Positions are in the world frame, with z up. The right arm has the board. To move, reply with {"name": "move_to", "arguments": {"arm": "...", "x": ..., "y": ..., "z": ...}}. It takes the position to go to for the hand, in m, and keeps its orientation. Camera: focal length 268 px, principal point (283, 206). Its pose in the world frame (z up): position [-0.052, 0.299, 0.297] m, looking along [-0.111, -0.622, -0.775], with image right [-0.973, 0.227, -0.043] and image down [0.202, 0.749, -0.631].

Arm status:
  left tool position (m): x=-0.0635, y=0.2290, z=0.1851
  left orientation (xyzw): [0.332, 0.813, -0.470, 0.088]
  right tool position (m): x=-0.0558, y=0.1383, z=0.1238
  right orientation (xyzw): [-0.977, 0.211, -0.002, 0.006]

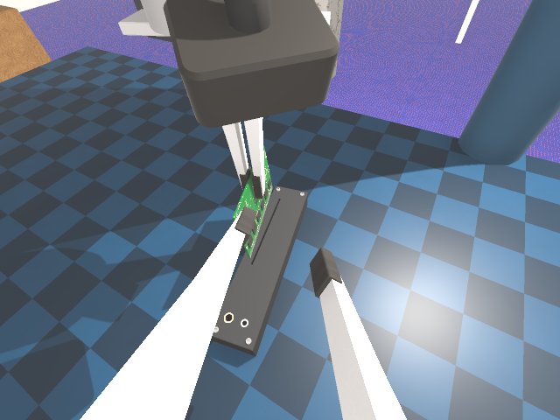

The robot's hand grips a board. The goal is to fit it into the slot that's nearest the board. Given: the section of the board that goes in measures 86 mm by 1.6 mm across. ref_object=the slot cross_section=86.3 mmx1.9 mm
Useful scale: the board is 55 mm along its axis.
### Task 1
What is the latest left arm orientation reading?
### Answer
[0.332, 0.813, -0.470, 0.088]

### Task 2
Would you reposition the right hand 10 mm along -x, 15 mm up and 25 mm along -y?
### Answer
{"name": "move_to", "arguments": {"arm": "right", "x": -0.0658, "y": 0.1133, "z": 0.1388}}
